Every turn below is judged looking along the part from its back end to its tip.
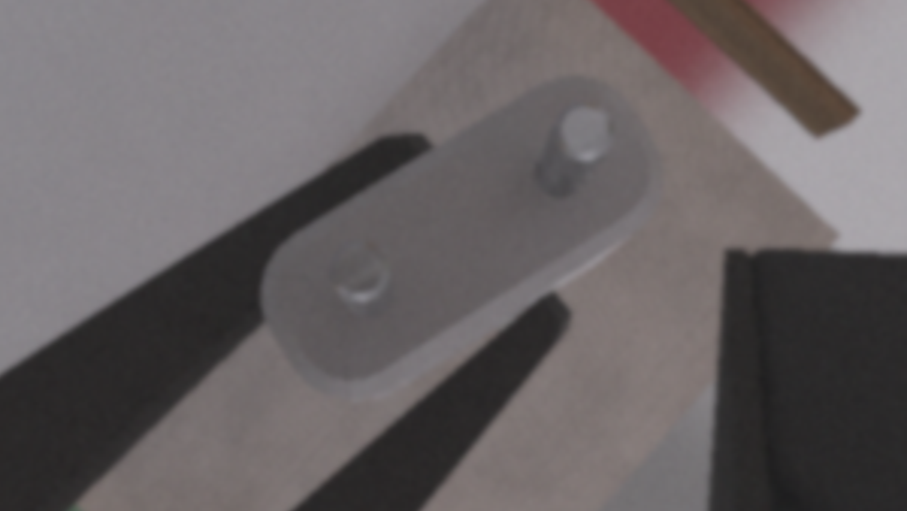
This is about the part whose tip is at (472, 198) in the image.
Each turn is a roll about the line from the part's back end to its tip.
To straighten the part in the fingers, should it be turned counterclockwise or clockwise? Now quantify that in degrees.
clockwise, 8°
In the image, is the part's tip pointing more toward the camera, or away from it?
toward
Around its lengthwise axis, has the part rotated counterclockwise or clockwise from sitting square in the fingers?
counterclockwise
